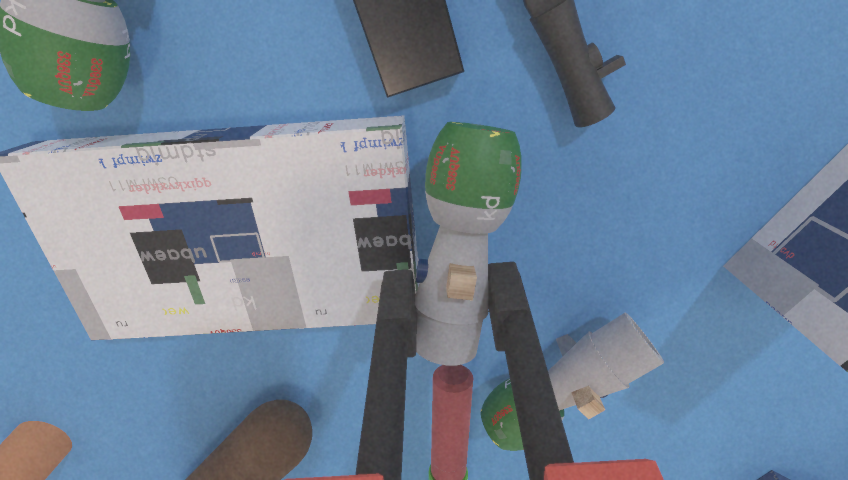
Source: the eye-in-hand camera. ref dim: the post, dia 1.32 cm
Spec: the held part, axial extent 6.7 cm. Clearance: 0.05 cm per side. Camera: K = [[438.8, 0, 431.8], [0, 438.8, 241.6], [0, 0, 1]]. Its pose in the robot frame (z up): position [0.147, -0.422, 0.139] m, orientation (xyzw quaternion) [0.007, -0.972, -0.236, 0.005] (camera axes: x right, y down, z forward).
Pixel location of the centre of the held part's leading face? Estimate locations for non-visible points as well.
(444, 346)

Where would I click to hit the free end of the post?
(453, 373)

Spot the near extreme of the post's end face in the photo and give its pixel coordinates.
(452, 384)

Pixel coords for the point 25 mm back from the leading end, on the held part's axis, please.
(456, 273)

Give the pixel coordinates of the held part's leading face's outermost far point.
(444, 329)

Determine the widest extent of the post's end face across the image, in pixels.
30

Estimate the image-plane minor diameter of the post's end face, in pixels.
22

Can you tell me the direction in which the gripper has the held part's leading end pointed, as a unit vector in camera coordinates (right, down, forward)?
[-0.13, 0.93, 0.33]

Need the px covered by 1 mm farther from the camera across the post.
2.2

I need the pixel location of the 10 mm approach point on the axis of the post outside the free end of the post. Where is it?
(454, 349)

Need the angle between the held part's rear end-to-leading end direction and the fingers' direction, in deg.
104

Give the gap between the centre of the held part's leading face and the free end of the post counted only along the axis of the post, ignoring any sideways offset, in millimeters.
11

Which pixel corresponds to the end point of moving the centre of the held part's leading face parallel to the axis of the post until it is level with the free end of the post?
(443, 373)

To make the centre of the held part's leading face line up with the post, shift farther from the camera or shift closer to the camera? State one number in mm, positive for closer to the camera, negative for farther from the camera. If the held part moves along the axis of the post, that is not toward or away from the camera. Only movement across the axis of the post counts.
0

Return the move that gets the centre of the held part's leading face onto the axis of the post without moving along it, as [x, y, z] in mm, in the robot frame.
[-3.2, 0.0, -0.1]

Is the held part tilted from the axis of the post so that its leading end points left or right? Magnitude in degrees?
6° left

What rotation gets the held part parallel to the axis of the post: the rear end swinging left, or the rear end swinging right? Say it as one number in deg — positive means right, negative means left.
-6

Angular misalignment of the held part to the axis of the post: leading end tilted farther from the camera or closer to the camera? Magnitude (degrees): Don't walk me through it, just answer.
8° closer

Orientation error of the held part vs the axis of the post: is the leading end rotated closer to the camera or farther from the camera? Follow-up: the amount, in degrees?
8° closer

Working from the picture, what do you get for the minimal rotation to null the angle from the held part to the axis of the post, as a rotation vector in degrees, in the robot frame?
[-8, 0, 7]
